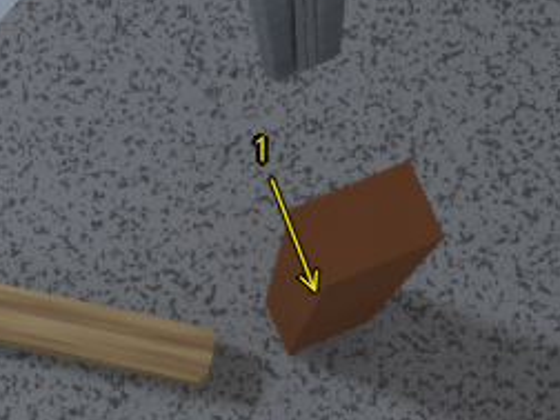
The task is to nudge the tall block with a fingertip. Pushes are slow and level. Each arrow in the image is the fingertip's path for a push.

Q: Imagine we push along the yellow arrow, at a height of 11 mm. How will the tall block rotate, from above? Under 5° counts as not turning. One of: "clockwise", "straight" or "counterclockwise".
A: straight
